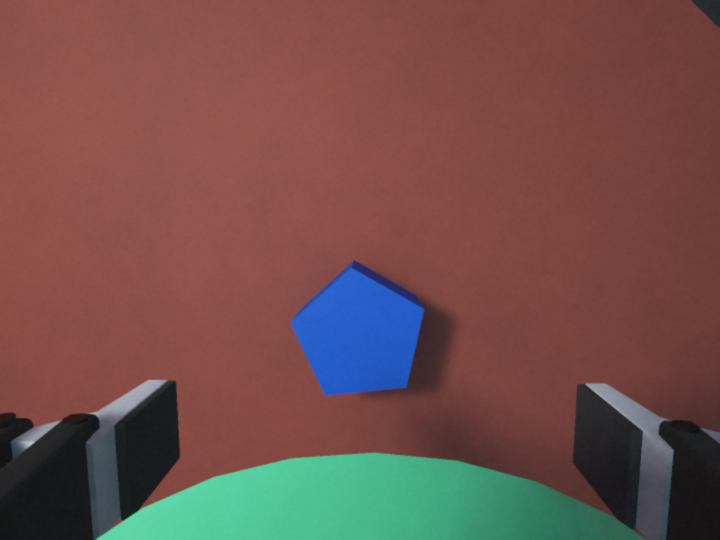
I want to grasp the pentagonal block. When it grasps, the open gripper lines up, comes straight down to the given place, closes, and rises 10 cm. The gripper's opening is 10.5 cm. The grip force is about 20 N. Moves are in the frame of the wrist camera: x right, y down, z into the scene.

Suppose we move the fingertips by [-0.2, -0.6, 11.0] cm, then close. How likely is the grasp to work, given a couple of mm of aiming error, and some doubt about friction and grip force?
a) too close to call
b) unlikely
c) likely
c

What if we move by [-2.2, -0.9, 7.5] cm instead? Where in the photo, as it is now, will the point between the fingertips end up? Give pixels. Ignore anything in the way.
[317, 343]

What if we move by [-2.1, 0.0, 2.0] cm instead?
[303, 400]

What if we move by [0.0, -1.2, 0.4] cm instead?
[373, 373]

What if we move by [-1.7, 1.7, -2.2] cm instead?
[297, 534]
